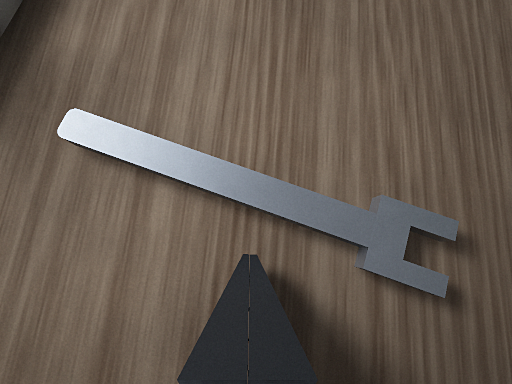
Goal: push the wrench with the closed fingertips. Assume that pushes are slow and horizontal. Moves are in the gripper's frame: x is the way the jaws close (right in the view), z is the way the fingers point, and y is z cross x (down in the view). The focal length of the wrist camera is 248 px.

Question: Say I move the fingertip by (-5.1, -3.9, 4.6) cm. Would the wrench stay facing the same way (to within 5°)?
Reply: No.
